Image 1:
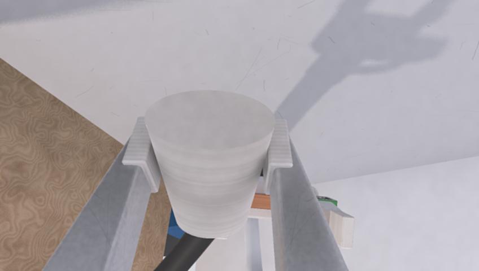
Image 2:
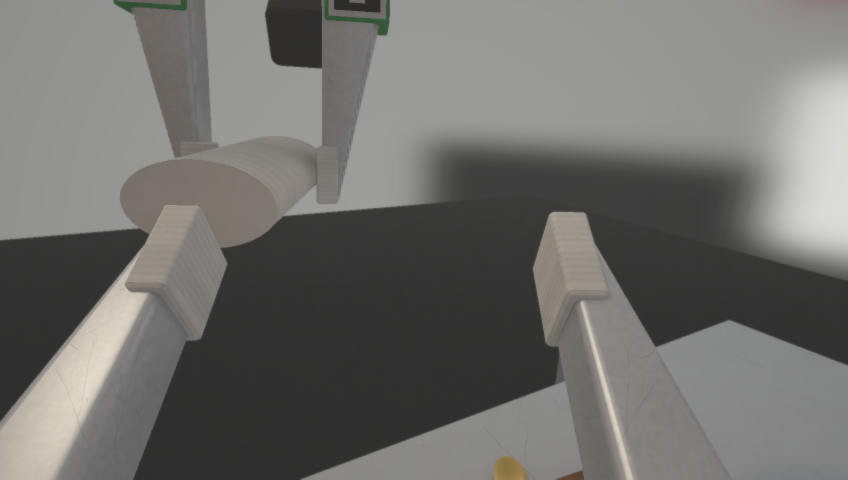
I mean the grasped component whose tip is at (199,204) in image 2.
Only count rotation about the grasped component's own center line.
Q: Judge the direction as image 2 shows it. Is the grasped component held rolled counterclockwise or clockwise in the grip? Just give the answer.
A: clockwise
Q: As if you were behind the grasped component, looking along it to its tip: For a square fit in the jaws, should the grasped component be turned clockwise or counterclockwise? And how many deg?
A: clockwise, 2 degrees
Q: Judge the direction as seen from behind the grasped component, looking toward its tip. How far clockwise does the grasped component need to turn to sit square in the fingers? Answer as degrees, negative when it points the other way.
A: +2
